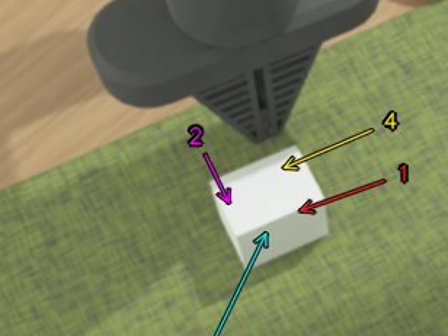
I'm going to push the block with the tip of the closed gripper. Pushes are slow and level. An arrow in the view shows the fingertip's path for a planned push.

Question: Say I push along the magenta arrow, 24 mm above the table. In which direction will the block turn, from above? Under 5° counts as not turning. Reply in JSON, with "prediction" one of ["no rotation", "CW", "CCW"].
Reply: {"prediction": "CCW"}
